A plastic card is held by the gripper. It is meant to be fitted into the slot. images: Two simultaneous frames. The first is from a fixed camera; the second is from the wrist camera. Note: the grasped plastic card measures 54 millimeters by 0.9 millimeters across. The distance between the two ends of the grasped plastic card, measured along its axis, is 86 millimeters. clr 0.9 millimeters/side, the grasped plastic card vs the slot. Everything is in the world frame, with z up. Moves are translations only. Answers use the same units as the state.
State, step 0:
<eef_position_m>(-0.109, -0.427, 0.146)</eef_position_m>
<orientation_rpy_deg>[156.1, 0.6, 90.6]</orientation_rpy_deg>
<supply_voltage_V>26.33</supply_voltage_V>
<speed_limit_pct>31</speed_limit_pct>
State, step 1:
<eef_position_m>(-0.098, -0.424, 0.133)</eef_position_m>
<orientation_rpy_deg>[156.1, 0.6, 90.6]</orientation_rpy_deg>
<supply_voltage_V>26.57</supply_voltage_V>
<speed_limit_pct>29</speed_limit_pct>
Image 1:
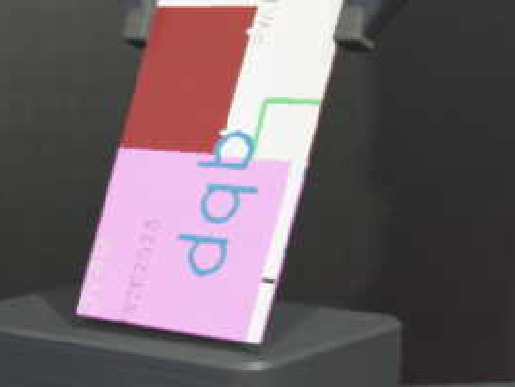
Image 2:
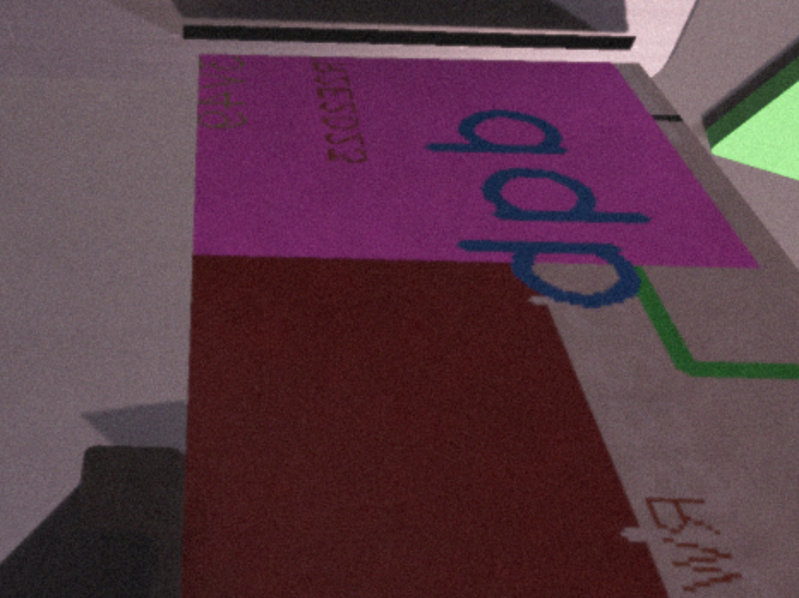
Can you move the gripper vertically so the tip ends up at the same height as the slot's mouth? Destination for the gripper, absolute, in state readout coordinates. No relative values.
(-0.098, -0.424, 0.130)
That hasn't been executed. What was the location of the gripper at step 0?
(-0.109, -0.427, 0.146)
